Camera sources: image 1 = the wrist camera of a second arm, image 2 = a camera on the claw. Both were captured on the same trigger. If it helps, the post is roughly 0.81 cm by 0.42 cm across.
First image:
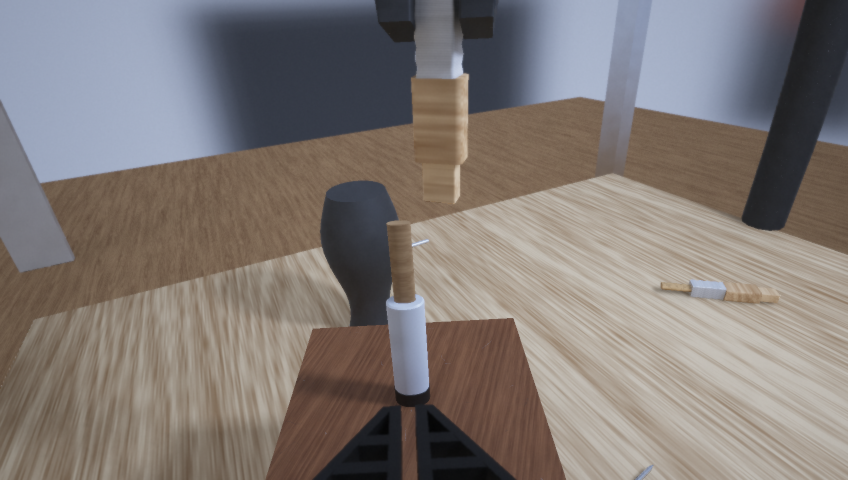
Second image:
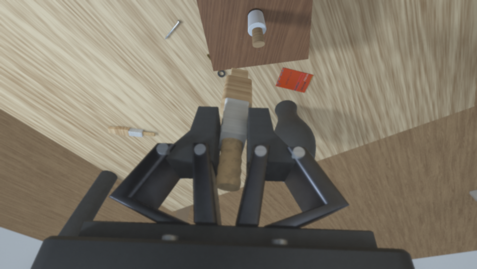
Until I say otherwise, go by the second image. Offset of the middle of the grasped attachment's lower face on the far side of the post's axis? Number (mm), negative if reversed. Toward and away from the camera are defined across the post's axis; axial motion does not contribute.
+20
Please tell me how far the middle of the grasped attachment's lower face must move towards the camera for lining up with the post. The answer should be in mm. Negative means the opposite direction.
+20
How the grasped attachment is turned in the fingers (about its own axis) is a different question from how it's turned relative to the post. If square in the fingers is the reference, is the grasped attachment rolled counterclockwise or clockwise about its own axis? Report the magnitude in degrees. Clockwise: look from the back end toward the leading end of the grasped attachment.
10° clockwise
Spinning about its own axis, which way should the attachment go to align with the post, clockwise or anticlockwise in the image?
It should go anticlockwise.
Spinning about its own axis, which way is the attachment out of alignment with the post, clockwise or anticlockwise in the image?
It's out clockwise.
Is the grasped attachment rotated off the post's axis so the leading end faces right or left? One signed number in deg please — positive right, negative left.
+1
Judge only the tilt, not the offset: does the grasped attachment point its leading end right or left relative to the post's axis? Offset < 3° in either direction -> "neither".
neither
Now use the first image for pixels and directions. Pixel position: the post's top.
[398, 222]
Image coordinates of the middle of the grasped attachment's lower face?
[441, 198]
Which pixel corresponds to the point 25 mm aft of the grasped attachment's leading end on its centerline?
[440, 132]
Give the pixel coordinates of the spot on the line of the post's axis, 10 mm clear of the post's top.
[396, 195]
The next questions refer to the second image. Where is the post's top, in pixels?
[258, 44]
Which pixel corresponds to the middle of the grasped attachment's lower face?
[239, 74]
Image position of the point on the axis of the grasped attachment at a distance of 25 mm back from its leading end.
[237, 92]
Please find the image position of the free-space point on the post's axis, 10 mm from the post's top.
[259, 50]
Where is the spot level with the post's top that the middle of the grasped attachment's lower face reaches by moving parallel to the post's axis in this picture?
[239, 74]
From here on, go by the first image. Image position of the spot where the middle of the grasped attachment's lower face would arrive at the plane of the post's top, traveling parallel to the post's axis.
[441, 199]
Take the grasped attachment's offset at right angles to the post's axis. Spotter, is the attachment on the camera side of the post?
No
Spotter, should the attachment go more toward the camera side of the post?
Yes
